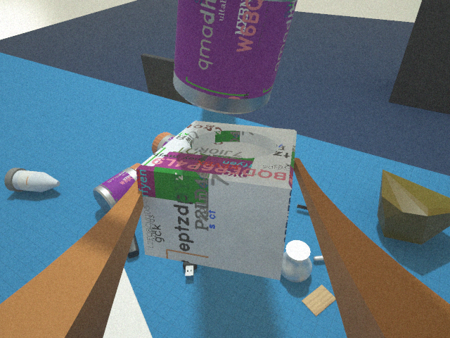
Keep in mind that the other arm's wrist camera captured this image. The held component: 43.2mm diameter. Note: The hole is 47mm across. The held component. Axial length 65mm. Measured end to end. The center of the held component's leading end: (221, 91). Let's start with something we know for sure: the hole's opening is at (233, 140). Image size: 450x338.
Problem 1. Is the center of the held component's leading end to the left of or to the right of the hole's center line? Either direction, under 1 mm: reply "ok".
left

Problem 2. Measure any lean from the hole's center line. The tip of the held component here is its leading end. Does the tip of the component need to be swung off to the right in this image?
Yes.

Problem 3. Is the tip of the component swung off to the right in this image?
No.

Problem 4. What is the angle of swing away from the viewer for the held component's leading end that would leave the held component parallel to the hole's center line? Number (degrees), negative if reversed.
-16

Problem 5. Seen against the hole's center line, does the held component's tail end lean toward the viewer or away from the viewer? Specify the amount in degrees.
16° toward

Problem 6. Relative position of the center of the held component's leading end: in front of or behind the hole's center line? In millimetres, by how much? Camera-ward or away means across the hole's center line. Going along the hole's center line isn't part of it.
15.9 mm in front

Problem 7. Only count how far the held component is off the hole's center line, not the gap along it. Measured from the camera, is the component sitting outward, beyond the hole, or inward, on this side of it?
Inward

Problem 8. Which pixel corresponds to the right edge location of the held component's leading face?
(263, 98)

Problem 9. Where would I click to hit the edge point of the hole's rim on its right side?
(277, 141)

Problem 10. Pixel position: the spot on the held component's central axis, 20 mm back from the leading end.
(229, 46)

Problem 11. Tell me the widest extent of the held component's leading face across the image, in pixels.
87

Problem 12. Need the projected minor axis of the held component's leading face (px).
39

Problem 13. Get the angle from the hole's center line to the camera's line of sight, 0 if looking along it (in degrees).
71

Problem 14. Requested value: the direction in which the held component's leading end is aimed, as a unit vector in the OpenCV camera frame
[-0.16, 0.75, 0.64]

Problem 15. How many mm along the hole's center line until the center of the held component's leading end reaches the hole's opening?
28.6 mm

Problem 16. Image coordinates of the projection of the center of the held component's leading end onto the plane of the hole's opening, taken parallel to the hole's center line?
(220, 150)

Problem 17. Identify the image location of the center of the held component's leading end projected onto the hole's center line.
(235, 85)

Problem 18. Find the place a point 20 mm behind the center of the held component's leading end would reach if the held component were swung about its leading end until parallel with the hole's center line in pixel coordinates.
(222, 43)

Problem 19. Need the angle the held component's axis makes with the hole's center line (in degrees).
18
